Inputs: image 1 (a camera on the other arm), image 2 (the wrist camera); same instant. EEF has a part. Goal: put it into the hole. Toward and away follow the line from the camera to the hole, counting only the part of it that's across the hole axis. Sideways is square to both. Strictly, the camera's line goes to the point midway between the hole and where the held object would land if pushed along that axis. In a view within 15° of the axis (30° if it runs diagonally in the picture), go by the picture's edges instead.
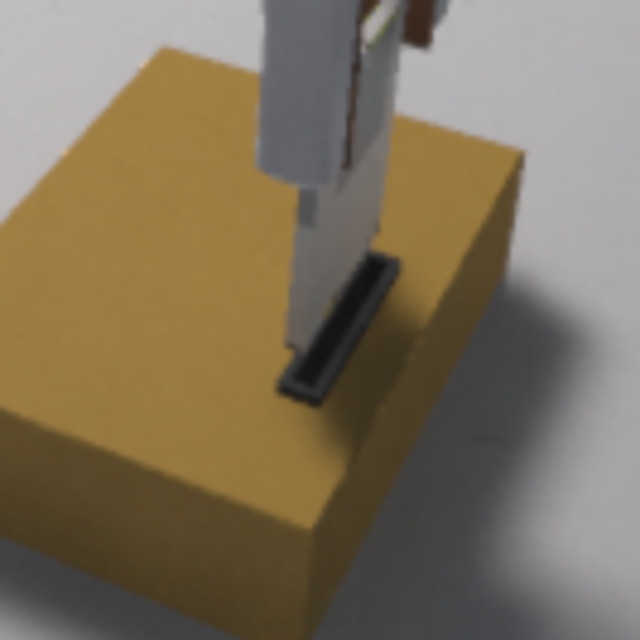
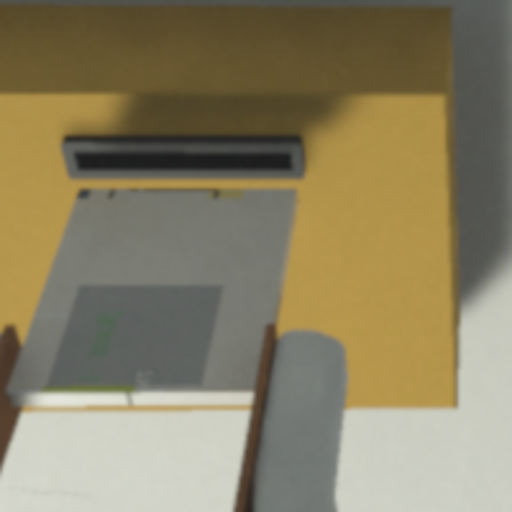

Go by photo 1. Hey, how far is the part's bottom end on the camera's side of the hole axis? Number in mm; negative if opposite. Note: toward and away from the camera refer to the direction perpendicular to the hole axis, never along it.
1

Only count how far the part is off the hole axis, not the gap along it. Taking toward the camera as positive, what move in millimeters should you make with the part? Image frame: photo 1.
-1 mm

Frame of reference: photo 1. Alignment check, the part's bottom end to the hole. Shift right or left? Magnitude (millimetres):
right, 1 mm

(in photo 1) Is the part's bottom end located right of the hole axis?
no

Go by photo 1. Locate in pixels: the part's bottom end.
(333, 288)

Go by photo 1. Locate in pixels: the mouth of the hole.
(342, 318)

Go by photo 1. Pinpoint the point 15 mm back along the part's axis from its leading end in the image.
(345, 178)

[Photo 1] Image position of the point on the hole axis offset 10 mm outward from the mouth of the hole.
(349, 248)

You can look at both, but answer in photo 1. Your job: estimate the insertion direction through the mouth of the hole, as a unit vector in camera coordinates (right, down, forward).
[0.00, 0.87, 0.49]

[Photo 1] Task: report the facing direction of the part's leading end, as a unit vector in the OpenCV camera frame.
[0.00, 0.87, 0.49]

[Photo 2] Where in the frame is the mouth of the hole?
(184, 161)

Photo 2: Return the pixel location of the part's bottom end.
(190, 194)

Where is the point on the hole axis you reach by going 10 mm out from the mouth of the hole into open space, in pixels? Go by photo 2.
(169, 215)

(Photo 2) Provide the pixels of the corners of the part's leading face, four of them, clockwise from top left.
(80, 186), (296, 186), (298, 201), (83, 201)

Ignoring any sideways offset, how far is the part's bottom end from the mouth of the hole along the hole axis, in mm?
5 mm

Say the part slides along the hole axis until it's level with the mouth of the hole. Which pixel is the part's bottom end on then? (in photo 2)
(197, 168)

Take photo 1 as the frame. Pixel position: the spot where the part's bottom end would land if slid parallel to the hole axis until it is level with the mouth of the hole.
(329, 322)
